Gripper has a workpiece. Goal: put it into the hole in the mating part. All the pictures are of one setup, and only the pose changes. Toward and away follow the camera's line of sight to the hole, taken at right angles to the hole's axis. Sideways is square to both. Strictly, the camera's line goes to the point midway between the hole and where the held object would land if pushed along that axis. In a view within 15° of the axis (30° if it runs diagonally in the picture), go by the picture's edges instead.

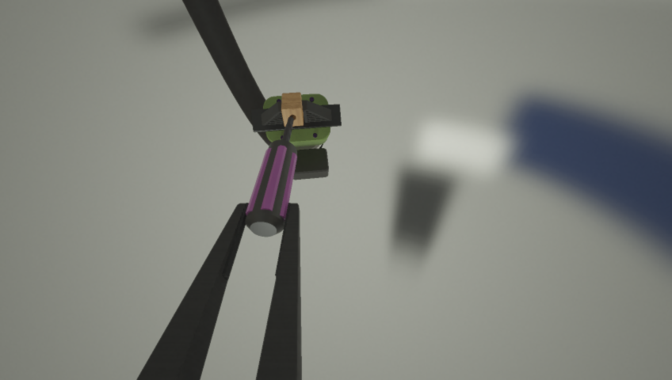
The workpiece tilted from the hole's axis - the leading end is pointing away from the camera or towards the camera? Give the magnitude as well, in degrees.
3 degrees away
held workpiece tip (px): (290, 119)

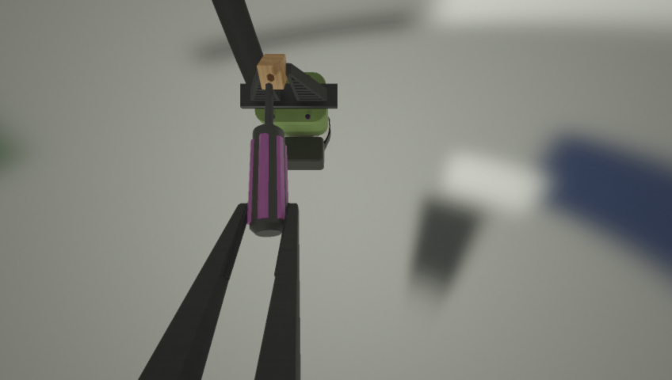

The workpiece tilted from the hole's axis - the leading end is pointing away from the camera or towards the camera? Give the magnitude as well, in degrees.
13 degrees towards
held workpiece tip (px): (269, 85)

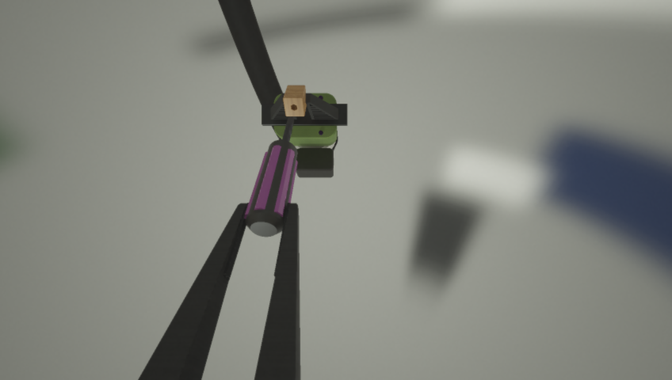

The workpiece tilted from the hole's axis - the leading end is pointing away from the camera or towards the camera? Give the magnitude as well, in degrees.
0 degrees
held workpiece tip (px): (291, 119)

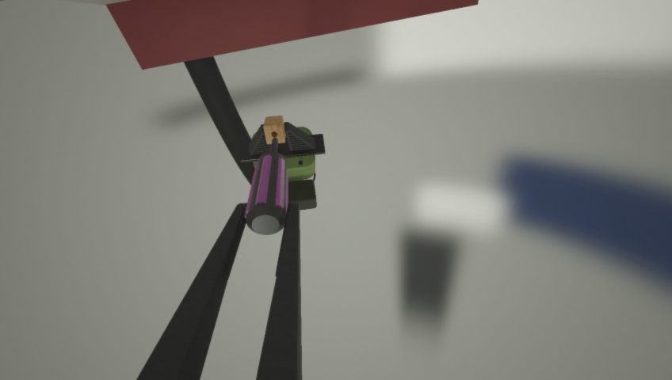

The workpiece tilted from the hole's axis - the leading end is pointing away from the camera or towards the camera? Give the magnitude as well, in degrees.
0 degrees
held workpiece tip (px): (275, 140)

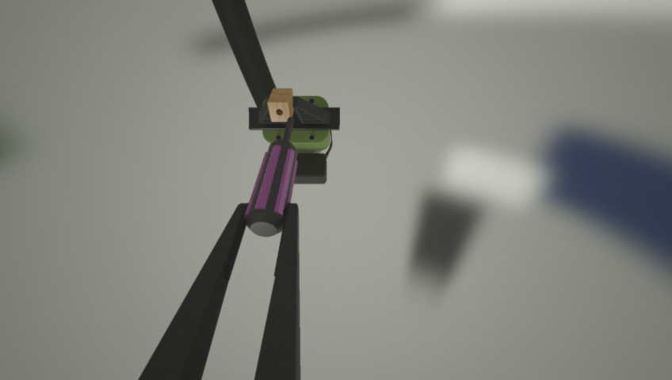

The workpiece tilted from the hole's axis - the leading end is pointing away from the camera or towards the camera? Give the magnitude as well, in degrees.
0 degrees
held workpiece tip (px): (291, 119)

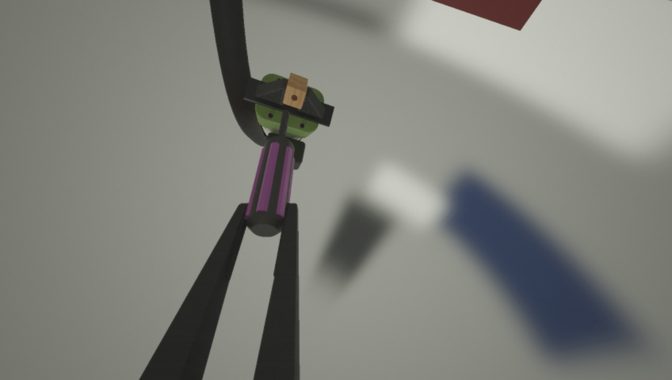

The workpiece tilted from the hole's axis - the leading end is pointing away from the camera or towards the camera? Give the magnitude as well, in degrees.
2 degrees towards
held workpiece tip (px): (286, 112)

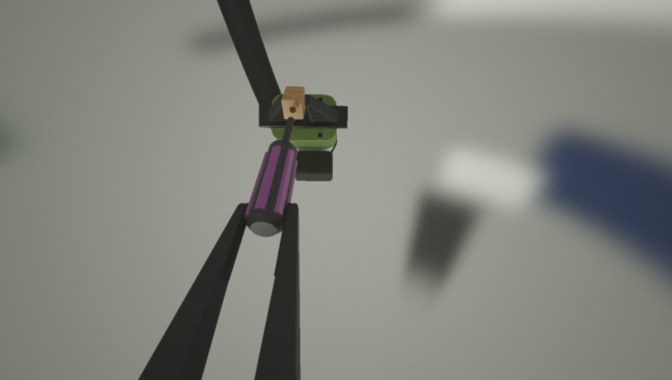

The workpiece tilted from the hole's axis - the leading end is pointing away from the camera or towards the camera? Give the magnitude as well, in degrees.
0 degrees
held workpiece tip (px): (291, 119)

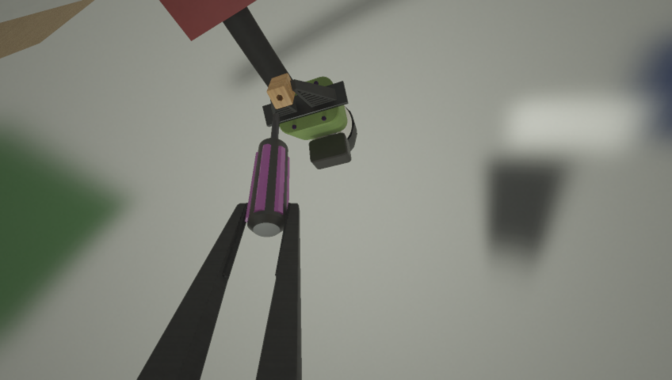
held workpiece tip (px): (276, 115)
